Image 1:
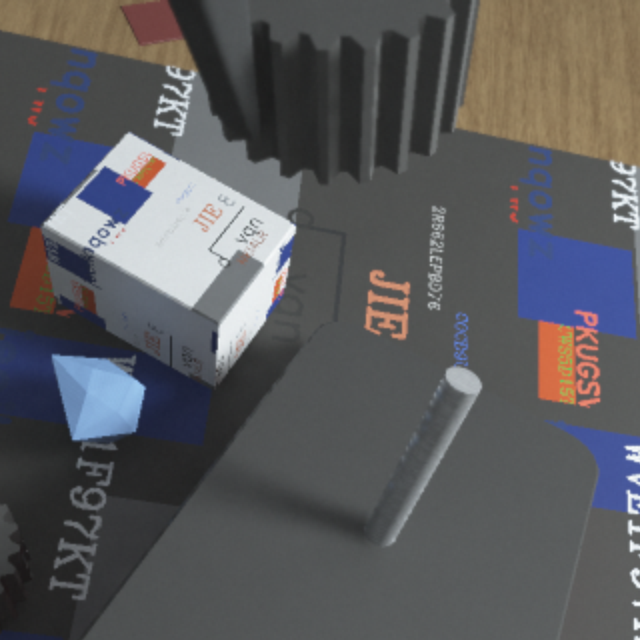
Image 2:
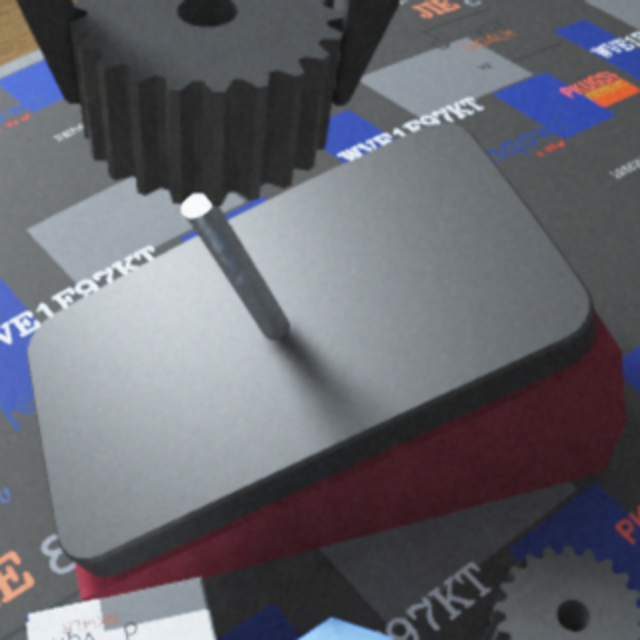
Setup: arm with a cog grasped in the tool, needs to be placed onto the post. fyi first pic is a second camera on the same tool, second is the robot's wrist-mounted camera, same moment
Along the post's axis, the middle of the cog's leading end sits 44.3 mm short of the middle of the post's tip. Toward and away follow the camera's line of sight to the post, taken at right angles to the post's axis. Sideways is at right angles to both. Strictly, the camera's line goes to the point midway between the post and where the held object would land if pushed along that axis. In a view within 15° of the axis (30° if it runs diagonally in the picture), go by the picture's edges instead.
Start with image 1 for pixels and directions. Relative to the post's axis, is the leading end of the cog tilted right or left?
right
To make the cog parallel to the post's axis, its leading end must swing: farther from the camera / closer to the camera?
closer
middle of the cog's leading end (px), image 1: (336, 86)
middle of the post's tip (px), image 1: (463, 380)
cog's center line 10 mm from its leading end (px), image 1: (336, 25)
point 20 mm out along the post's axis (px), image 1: (509, 296)
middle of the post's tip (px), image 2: (197, 203)
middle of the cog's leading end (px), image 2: (206, 121)
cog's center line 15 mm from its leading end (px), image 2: (206, 45)
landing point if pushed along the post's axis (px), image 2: (302, 288)
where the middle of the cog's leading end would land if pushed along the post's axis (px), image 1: (263, 321)
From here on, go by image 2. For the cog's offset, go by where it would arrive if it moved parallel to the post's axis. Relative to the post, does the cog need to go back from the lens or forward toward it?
Back from the lens, 39.0 mm.
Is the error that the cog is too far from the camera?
No
